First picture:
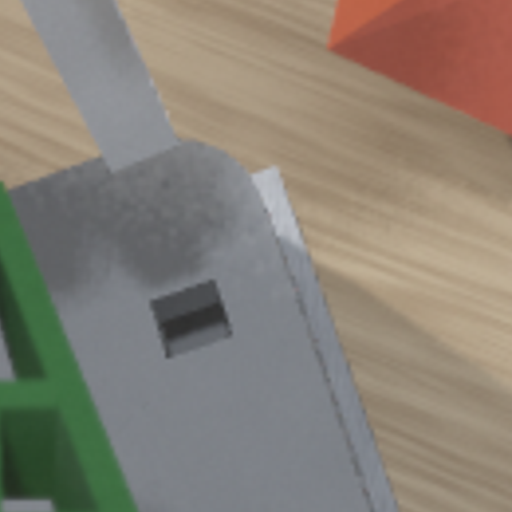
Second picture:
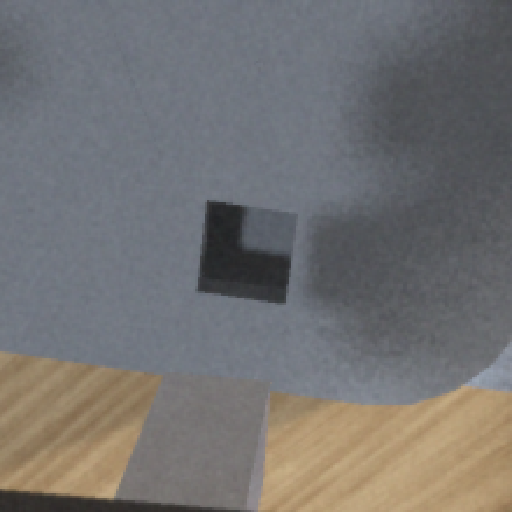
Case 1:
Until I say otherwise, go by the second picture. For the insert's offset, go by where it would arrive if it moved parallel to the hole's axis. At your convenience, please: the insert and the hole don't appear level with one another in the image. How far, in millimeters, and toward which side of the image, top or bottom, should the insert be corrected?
Toward the top, 4 mm
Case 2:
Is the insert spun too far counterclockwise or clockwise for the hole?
Counterclockwise
